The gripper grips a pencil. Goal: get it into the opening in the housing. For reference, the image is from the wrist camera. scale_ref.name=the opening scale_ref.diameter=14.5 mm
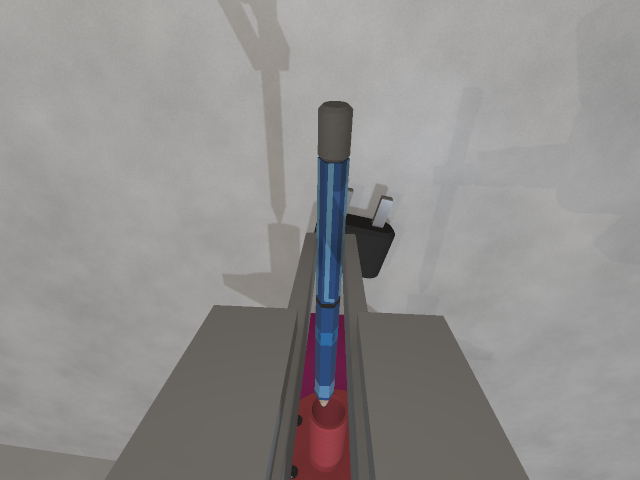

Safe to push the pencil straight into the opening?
Yes. It's lined up and straight, so push it straight in.
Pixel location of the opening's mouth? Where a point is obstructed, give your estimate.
[328, 409]
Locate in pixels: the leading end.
[323, 407]
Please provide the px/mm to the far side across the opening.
2.3
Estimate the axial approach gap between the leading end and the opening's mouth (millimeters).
1.5
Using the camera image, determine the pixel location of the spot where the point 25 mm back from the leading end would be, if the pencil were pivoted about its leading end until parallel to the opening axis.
[325, 372]
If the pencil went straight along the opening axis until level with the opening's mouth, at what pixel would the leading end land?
[323, 409]
